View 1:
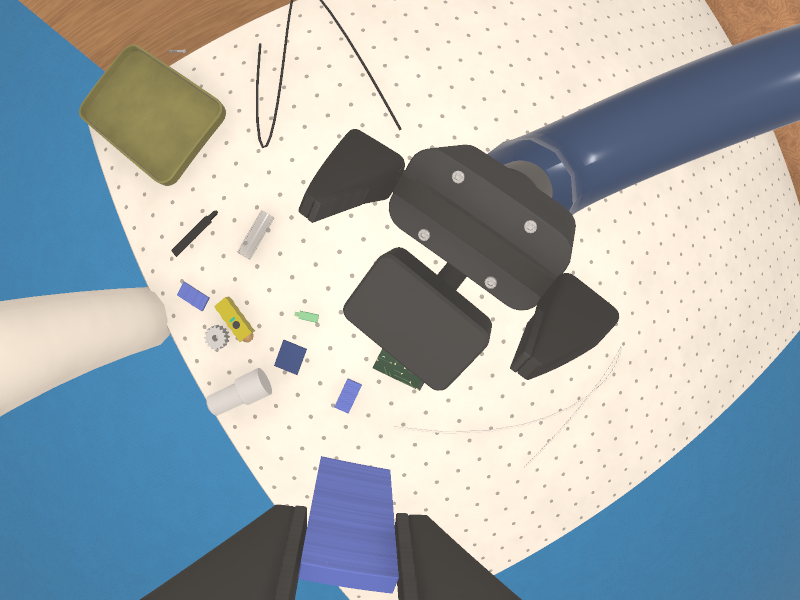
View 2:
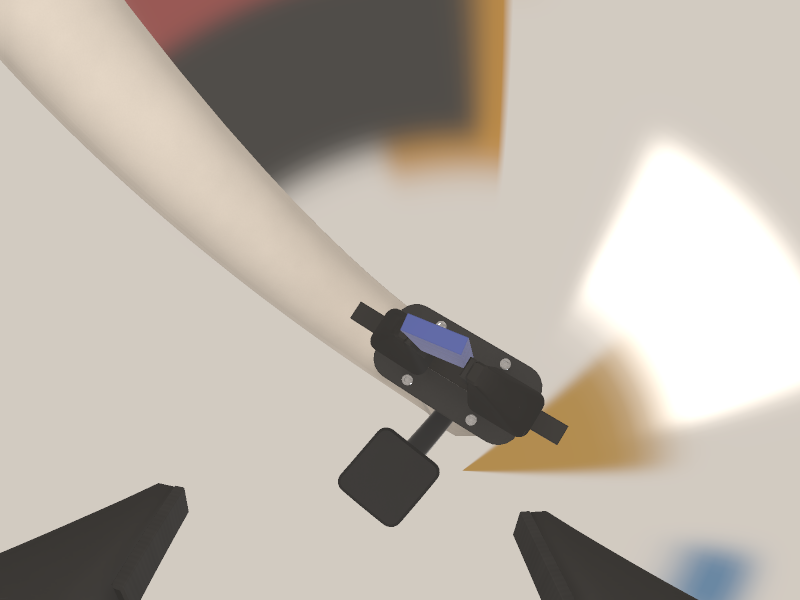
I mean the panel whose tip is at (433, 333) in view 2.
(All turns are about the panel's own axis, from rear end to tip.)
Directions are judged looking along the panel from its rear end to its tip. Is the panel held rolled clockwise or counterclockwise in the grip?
clockwise
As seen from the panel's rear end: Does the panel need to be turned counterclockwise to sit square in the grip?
yes
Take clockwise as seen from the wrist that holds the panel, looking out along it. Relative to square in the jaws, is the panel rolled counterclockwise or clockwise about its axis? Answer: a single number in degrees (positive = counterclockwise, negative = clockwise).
-8
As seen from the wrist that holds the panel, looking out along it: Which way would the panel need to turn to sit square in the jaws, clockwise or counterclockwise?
counterclockwise
